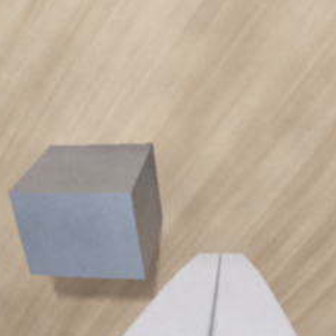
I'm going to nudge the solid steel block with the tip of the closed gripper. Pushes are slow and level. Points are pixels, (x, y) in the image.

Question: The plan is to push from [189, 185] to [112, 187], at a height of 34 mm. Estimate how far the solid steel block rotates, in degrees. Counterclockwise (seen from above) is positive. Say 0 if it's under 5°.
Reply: 23
